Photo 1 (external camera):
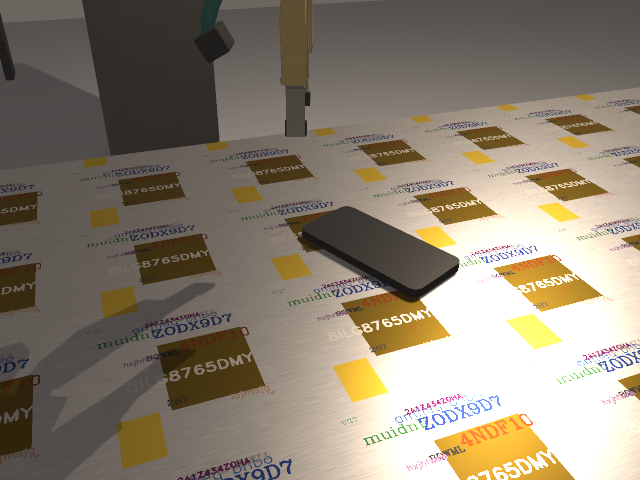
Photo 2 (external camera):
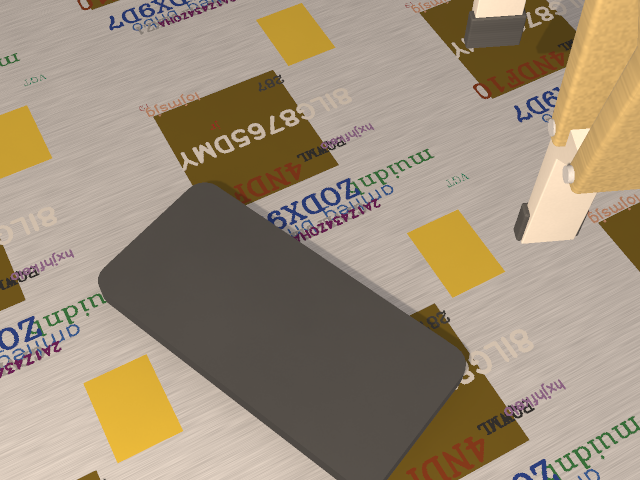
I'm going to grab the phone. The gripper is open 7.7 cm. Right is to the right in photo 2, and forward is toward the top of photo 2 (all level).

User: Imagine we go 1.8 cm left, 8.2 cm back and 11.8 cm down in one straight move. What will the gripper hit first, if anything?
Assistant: Nothing
